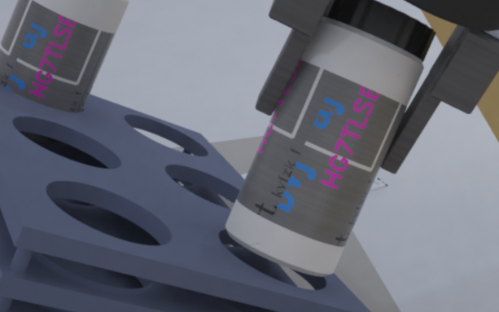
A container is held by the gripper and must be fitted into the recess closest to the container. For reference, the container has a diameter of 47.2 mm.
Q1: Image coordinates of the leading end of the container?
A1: [277, 252]
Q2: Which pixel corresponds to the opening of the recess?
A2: [273, 258]
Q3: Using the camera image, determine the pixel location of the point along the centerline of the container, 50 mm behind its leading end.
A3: [327, 138]
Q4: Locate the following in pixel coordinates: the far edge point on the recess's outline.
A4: [280, 244]
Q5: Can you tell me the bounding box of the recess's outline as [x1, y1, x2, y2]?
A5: [218, 229, 326, 289]
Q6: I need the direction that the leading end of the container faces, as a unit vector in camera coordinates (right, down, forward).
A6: [-0.40, 0.91, 0.10]
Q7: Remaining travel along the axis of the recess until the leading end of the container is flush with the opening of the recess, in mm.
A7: 3.8 mm
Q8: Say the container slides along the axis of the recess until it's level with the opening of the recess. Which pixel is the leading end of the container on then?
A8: [273, 261]
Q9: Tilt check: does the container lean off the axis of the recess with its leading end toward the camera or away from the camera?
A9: toward
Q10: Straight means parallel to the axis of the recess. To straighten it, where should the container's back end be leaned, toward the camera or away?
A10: It should be leaned toward the camera.
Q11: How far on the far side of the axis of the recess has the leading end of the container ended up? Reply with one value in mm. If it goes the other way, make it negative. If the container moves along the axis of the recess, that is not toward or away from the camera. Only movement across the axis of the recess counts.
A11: -2.8
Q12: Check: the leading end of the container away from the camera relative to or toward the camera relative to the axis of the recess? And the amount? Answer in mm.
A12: toward, 2.8 mm
